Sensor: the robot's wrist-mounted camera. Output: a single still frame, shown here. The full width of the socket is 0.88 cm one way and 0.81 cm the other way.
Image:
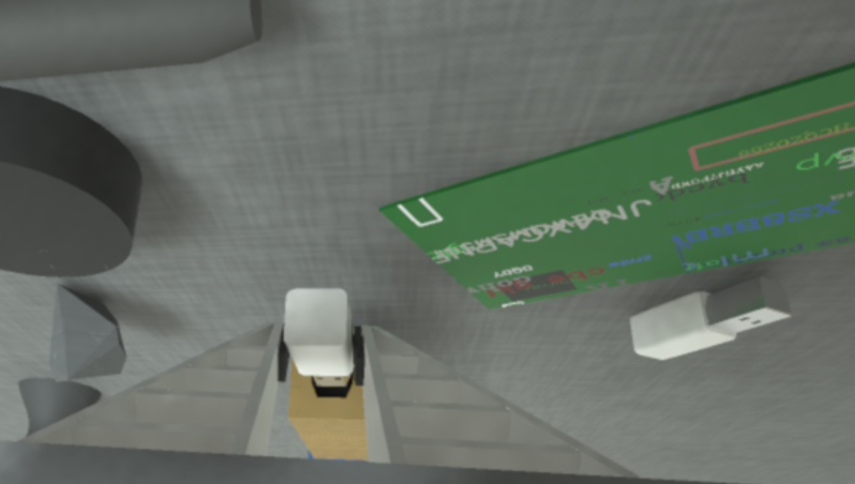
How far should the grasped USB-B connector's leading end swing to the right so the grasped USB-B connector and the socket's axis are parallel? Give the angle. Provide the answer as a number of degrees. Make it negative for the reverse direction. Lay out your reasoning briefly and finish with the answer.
Leading end at [332, 368]
20 mm back along its center line: [321, 336]
If it were straight, that would be at [322, 334]
The difference has a component of 0.7 px to the left
At about 5.7 px/mm, that's 0.7 / 5.7 = 0.1 mm
Its rear end leans asin(0.1 / 20) = 0° that way
Final answer: 0
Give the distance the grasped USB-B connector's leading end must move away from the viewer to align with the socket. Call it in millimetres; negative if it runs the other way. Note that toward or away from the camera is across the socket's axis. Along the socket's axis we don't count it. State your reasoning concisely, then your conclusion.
Leading end at [332, 368], socket at [332, 379]
Gap along the axis ≈ 4.3 mm
Pushed straight in, it lands at [333, 374]
Its miss has a component of 3.6 px away from the viewer
Scale that way ≈ 4.59 px/mm
Offset = 3.6 / 4.59 = 0.8 mm
Final answer: -0.8
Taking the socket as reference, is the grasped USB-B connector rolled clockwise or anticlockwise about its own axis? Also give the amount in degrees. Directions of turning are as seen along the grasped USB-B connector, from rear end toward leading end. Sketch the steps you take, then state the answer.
Across its leading end, its midline runs from [312, 368] to [351, 369]
Matched to the socket, that would run from [312, 368] to [351, 369]
So it's rolled about 0°
Final answer: 0°
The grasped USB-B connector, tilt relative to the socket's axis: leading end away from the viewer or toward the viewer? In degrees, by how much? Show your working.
Leading end at [332, 368]
20 mm back along its center line: [321, 336]
If it were straight, that would be at [322, 334]
The difference has a component of 1.6 px toward the viewer
At about 5.31 px/mm, that's 1.6 / 5.31 = 0.3 mm
Its rear end leans asin(0.3 / 20) = 1° that way, so its leading end points away from the viewer
Final answer: Away, 1°
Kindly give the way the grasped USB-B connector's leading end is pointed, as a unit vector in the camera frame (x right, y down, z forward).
[0.18, 0.36, 0.92]
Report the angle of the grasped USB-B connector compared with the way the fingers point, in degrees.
40°
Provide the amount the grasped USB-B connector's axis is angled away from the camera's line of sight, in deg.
17°
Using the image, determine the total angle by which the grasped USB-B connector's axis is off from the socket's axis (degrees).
1°
